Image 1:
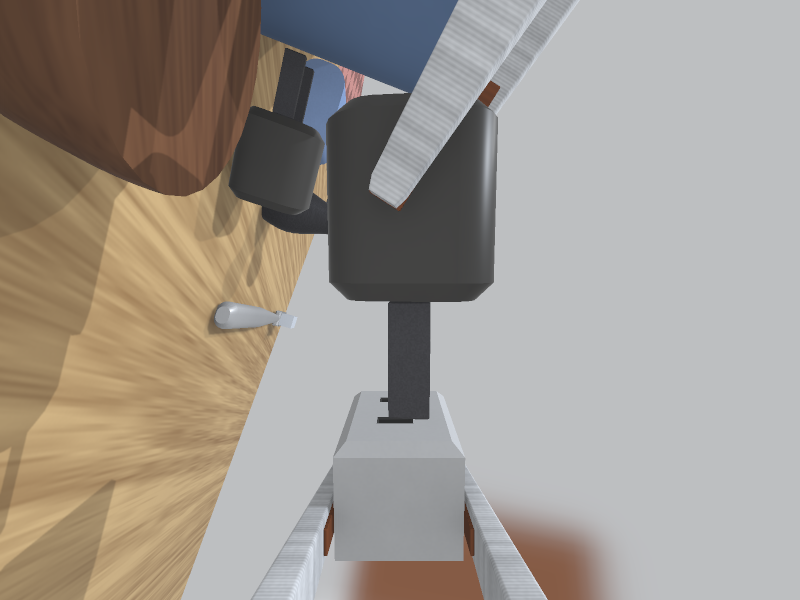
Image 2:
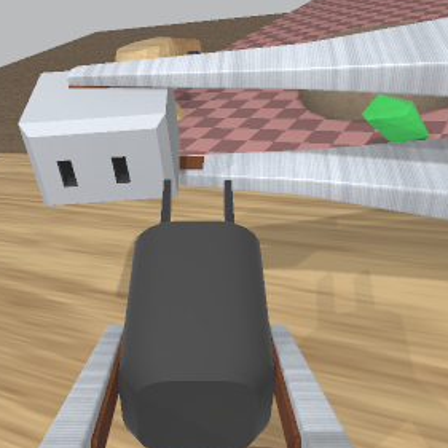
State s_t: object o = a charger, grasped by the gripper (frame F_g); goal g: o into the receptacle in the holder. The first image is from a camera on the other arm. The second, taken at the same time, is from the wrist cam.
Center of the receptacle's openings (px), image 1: [395, 409]
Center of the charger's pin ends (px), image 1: [411, 402]
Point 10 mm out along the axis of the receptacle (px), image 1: [395, 369]
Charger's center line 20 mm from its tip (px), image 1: [411, 286]
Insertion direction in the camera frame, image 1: [0.00, 1.00, 0.10]
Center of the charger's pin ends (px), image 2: [197, 189]
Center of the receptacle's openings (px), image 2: [94, 172]
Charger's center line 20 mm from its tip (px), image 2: [197, 266]
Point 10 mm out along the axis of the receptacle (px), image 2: [86, 202]
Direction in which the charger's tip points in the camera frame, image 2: [-0.01, -0.54, 0.84]
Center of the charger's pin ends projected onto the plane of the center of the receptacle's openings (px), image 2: [197, 154]
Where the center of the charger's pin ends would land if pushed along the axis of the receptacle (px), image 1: [411, 464]
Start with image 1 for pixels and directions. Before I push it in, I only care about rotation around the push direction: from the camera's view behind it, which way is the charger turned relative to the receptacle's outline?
Clockwise
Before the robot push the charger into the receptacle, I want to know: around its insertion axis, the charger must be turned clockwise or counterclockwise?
Counterclockwise
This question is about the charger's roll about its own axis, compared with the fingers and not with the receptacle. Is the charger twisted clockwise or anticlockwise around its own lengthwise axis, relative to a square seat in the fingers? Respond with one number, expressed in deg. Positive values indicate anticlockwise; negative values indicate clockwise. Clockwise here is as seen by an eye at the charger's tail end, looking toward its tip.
0
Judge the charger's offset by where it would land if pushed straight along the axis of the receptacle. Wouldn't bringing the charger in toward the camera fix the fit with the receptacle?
No
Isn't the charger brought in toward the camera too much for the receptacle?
Yes
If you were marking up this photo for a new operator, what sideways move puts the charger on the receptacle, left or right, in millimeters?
Left, 3.3 mm
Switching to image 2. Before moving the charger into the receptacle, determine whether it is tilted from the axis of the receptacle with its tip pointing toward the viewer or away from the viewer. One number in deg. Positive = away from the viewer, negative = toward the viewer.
0
